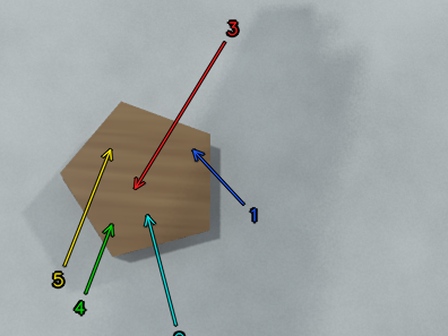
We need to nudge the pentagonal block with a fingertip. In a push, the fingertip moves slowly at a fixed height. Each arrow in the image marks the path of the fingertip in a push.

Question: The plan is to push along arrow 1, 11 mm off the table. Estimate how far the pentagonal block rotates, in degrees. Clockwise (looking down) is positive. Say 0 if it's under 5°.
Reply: -23
